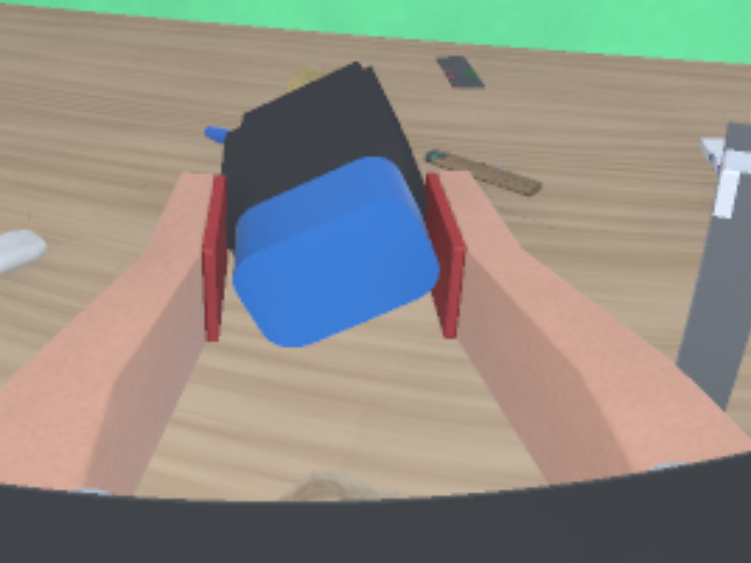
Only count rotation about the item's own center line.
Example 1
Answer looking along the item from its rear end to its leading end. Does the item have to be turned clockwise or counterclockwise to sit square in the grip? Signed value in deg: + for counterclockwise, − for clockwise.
-26.3
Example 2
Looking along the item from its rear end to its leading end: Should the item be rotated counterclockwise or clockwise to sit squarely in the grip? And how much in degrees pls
Clockwise, 26.3 deg
